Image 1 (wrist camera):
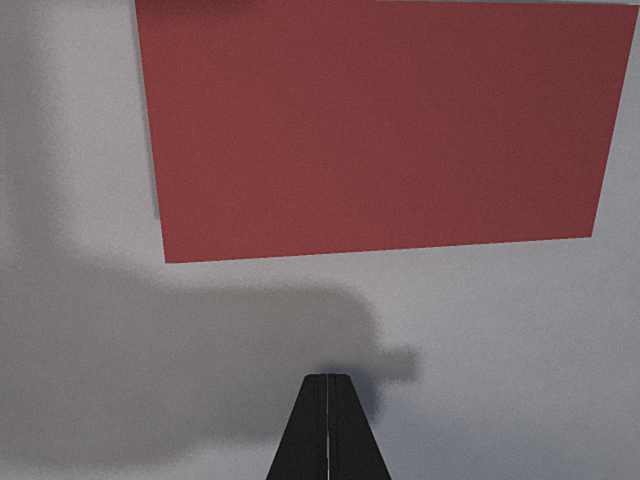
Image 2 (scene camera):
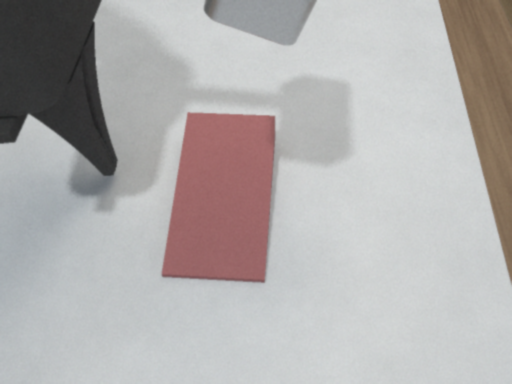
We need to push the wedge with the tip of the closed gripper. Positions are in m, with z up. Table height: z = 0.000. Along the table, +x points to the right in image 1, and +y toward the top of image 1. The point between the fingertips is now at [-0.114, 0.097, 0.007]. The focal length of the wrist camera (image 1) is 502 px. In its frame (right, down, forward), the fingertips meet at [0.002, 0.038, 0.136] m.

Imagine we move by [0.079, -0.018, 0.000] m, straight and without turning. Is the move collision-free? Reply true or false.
true
